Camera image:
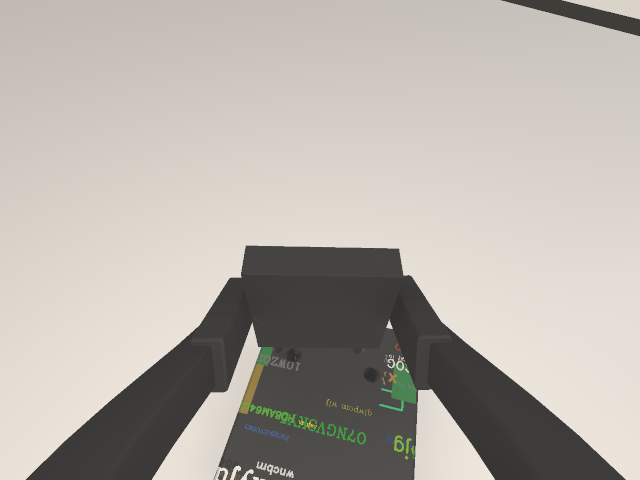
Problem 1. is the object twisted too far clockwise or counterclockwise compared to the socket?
counterclockwise

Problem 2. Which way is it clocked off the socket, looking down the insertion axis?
Counterclockwise

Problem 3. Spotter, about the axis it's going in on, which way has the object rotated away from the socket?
Counterclockwise

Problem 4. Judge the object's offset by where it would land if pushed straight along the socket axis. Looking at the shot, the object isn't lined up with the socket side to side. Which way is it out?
Left

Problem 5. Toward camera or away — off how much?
3.4 mm away from the camera.

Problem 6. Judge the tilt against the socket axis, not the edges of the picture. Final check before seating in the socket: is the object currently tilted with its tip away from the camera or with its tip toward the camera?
It is tilted with its tip 4° away from the camera.

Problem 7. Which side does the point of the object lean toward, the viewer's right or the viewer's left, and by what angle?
The viewer's right, 2°

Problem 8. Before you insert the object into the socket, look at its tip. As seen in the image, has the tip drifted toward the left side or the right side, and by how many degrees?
The right side, 2 degrees

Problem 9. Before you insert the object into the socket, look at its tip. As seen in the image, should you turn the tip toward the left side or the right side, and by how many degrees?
The left side, 2 degrees
